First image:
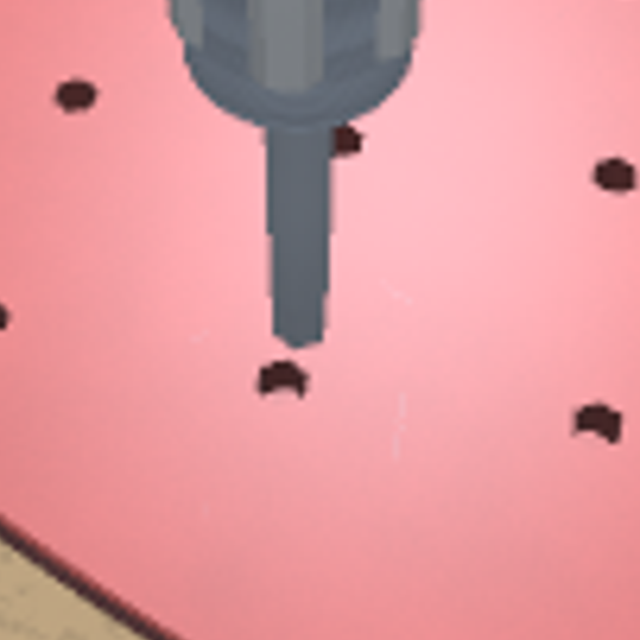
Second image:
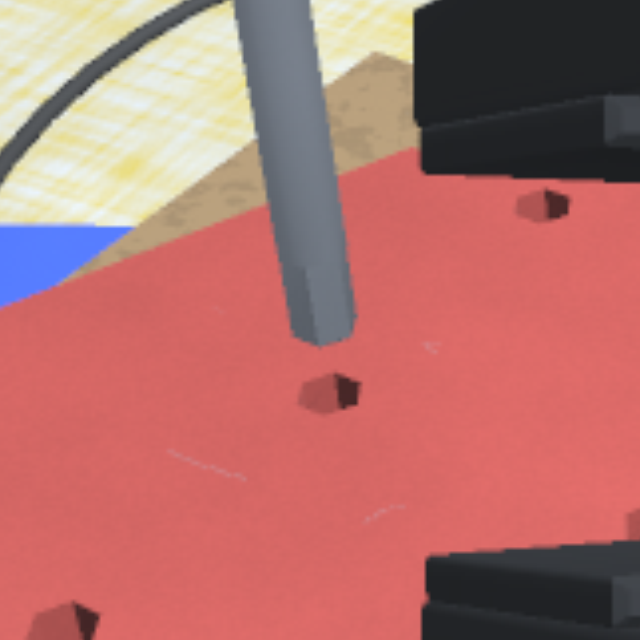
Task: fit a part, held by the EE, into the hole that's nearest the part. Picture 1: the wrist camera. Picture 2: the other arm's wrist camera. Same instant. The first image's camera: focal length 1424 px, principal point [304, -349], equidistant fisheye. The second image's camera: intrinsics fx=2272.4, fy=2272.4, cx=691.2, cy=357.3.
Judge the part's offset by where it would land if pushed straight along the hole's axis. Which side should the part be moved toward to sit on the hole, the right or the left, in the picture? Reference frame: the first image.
left

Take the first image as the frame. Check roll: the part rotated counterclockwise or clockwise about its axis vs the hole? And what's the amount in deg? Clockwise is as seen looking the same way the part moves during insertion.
2° clockwise

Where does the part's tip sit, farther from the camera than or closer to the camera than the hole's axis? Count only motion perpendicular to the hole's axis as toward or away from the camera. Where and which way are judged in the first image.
farther

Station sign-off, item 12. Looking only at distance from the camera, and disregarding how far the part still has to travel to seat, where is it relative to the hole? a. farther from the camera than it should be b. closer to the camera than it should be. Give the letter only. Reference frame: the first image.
a

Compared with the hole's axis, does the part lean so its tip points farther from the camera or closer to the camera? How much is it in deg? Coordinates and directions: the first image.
1° farther
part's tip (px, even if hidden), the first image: [299, 328]
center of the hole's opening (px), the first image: [282, 382]
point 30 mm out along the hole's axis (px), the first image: [280, 254]
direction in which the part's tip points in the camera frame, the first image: [0.00, 0.83, 0.55]
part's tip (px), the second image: [325, 329]
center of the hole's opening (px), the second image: [329, 393]
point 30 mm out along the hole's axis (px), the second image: [292, 150]
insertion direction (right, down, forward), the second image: [0.02, 0.78, 0.62]
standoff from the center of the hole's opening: 10.5 mm
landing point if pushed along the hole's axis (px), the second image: [337, 410]
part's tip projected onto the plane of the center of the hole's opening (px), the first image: [299, 368]

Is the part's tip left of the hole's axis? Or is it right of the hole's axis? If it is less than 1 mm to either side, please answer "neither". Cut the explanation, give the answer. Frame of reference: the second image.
neither

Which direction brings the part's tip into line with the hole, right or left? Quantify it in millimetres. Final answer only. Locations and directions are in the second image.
0.6 mm left
